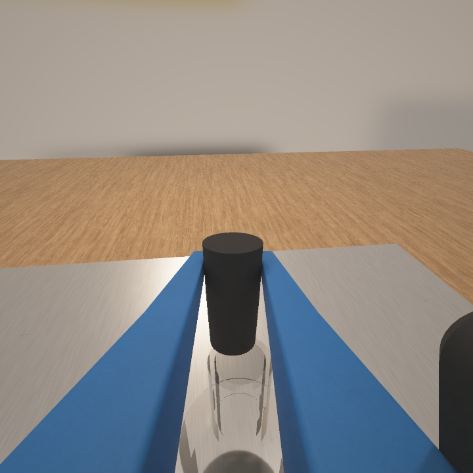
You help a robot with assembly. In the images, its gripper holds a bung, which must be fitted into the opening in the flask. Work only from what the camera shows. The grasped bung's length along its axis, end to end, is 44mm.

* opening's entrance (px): (240, 360)
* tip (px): (232, 339)
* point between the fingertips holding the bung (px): (233, 254)
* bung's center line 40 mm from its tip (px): (232, 251)
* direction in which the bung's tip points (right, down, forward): [0.00, 0.94, 0.33]
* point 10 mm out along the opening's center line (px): (240, 343)
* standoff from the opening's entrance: 7.6 mm
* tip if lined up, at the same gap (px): (240, 347)
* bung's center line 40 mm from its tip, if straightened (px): (232, 259)
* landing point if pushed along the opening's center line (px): (232, 351)
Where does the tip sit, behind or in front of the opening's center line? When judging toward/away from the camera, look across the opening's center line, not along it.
behind
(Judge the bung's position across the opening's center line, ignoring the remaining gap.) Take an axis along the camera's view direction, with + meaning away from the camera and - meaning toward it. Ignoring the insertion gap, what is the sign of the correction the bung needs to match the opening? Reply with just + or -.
-
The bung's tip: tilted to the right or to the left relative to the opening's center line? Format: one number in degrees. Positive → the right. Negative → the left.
0
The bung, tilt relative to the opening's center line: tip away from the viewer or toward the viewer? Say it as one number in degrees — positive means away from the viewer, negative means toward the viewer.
-9
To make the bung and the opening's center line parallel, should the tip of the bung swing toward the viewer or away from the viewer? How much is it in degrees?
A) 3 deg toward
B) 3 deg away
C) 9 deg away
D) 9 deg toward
C
